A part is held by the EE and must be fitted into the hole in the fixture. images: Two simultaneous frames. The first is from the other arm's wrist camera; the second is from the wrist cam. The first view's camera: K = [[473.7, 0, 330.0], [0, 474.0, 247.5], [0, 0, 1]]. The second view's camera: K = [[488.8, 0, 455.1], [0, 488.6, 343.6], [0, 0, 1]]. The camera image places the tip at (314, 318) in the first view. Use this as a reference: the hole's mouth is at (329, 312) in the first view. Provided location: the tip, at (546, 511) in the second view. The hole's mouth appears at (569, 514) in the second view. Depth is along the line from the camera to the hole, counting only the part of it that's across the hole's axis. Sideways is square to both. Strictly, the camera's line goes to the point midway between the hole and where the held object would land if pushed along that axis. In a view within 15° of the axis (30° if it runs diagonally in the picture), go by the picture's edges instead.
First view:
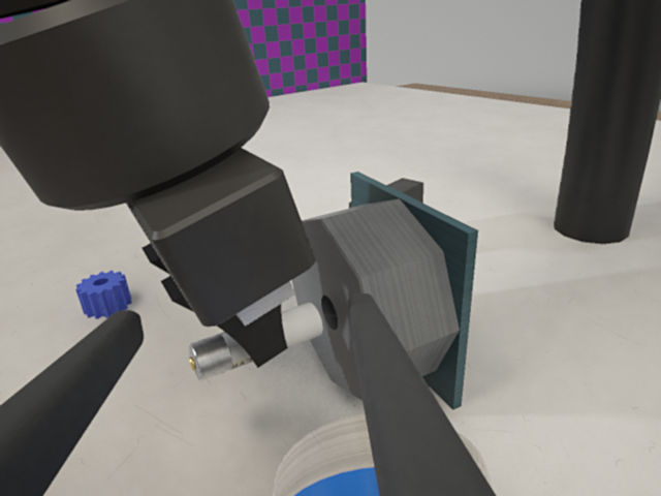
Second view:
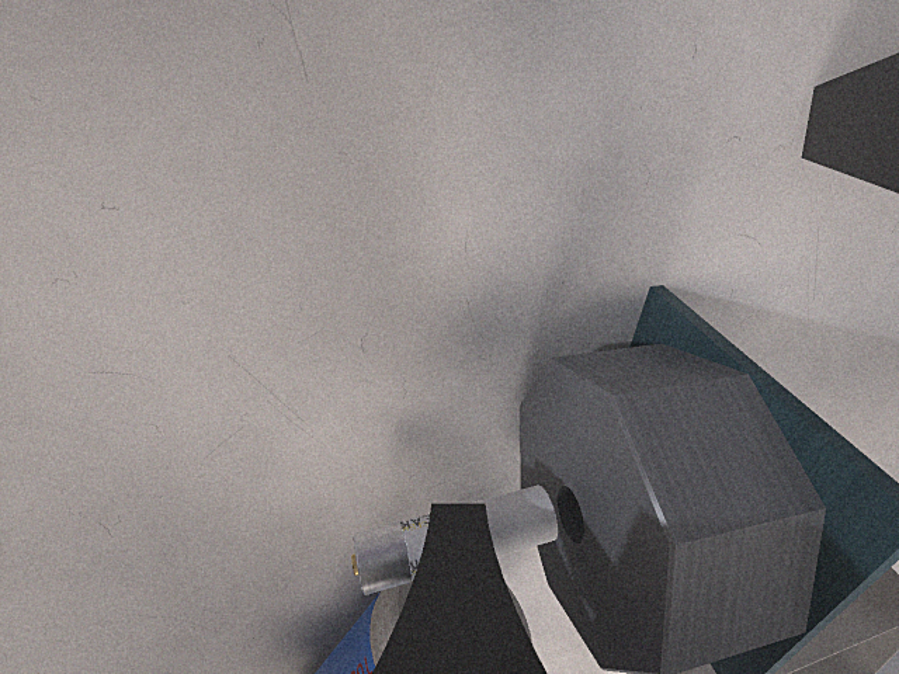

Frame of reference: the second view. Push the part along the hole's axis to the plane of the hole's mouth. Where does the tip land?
(568, 507)
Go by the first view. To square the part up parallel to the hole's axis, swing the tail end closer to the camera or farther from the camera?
Farther
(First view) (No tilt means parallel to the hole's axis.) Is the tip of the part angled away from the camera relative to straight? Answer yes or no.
yes
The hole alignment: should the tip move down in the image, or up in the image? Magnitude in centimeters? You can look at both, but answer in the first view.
Up, 0.05 cm
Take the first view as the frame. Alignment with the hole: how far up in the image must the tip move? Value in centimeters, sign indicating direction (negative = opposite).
0.05
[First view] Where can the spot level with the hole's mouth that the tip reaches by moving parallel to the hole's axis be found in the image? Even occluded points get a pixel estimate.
(328, 314)
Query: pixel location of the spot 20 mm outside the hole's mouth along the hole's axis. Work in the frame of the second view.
(499, 529)
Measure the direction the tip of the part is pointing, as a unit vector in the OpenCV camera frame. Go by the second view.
[0.96, -0.18, 0.22]
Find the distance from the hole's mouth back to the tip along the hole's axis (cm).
0.63 cm
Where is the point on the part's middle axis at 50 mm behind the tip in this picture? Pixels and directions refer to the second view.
(358, 564)
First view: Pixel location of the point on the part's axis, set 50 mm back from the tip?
(194, 362)
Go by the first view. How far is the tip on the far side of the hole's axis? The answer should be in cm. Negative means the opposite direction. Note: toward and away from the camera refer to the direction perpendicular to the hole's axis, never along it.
0.17
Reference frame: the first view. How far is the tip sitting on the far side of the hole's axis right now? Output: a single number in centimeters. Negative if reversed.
0.17
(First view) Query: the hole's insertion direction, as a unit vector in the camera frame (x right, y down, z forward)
[0.89, -0.25, 0.39]
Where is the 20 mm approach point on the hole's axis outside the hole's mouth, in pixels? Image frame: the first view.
(284, 327)
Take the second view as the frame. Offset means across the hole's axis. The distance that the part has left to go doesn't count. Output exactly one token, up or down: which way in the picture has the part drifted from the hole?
up
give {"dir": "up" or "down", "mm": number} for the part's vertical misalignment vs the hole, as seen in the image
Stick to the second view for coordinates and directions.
{"dir": "up", "mm": 1.7}
